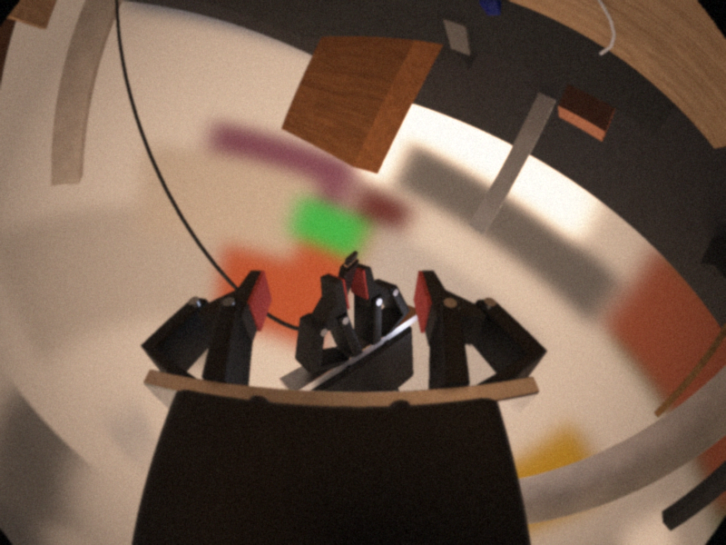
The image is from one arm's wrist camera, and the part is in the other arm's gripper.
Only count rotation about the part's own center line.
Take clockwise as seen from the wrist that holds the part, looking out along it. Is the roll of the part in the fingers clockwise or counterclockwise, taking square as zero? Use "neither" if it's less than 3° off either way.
clockwise
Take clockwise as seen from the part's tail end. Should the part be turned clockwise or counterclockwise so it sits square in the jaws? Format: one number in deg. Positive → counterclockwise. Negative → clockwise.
17
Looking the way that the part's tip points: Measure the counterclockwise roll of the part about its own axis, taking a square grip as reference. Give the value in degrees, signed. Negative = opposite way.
-17
